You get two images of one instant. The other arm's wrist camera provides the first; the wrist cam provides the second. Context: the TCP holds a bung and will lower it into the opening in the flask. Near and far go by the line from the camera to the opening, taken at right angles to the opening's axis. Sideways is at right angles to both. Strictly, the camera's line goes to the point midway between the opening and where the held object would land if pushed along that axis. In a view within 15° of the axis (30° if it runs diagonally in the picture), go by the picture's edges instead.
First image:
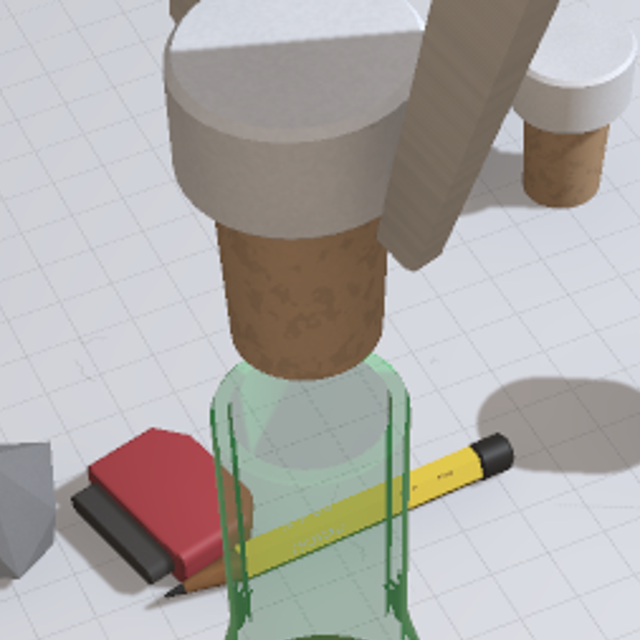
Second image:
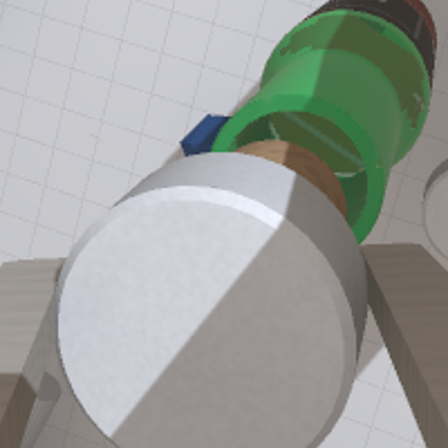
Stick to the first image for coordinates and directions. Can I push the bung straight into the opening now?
Yes. It's lined up and straight, so push it straight in.
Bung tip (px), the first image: (306, 325)
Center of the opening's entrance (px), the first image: (309, 408)
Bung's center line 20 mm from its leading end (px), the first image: (301, 194)
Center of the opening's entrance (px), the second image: (293, 182)
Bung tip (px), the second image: (275, 210)
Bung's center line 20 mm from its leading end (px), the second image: (242, 265)
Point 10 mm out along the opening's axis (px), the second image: (281, 203)
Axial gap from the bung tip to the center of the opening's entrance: 14 mm
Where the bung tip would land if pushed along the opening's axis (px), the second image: (292, 181)
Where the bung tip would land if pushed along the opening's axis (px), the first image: (310, 407)
